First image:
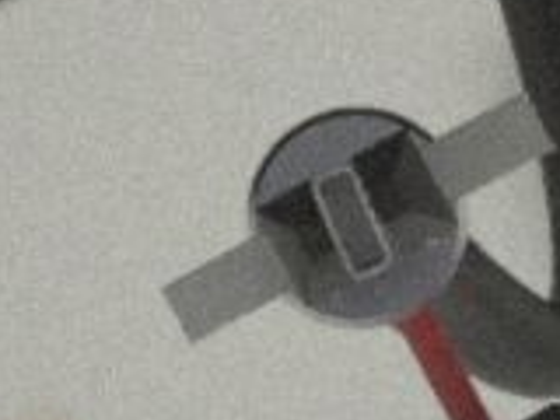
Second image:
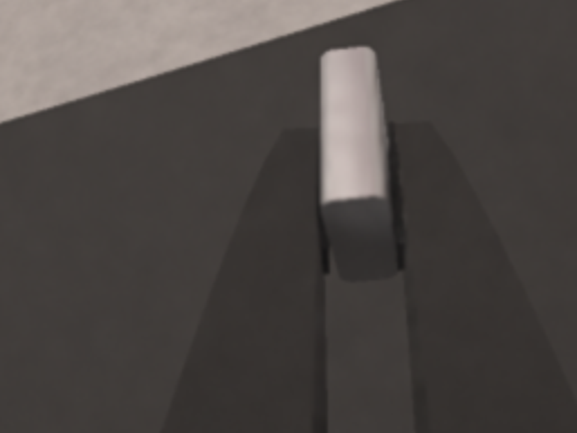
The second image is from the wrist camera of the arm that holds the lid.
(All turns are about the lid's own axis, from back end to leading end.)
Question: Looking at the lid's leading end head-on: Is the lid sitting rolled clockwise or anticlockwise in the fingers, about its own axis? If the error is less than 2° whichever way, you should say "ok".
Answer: clockwise
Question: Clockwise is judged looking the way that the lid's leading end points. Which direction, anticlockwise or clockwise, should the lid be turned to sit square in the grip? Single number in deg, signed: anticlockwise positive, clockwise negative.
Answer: -5
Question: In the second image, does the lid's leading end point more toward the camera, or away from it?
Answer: away
